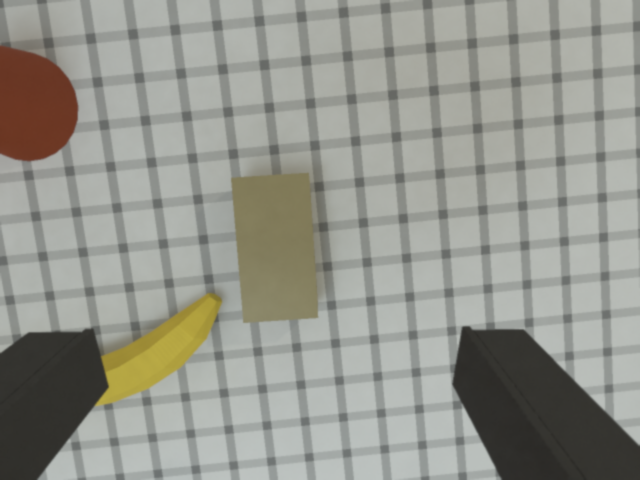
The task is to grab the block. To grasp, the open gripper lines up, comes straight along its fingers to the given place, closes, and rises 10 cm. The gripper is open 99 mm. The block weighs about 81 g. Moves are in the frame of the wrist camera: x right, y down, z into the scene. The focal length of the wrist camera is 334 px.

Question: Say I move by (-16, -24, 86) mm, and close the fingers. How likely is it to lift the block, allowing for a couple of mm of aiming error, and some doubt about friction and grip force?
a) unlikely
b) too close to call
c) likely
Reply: b

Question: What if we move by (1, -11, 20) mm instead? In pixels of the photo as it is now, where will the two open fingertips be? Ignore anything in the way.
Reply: (145, 303) and (434, 302)

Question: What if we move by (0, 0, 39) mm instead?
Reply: (166, 323) and (416, 321)
